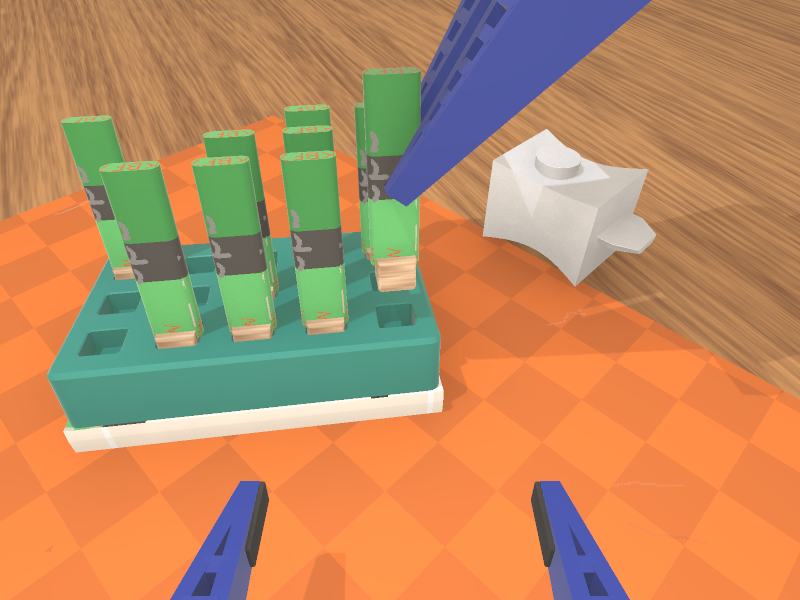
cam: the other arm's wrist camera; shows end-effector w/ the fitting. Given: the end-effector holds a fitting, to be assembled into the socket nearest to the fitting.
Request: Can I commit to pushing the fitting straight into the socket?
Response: Yes. It's lined up and straight, so push it straight in.
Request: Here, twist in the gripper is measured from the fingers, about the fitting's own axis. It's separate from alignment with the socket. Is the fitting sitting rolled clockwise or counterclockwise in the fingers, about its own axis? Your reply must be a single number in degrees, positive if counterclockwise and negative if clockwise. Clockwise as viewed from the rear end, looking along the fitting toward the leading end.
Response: 0
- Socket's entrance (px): (395, 314)
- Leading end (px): (395, 280)
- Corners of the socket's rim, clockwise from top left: (375, 305), (411, 302), (417, 324), (379, 327)
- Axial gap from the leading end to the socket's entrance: 0.0131 m
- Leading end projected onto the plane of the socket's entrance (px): (395, 314)
